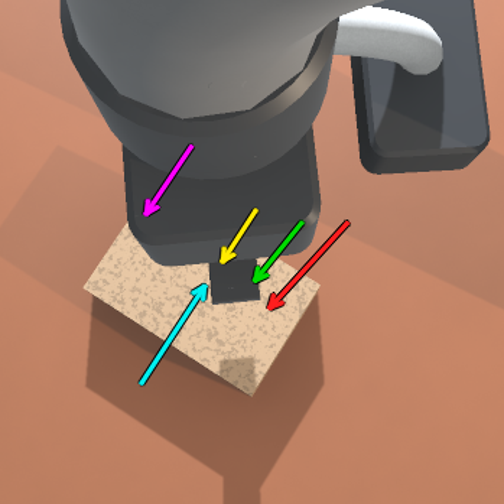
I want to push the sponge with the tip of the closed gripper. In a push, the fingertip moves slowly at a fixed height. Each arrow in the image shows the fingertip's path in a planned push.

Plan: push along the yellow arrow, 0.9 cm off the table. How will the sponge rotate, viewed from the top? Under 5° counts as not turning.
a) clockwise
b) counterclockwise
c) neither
c

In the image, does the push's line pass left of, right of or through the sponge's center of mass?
Through it

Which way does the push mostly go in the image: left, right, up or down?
down
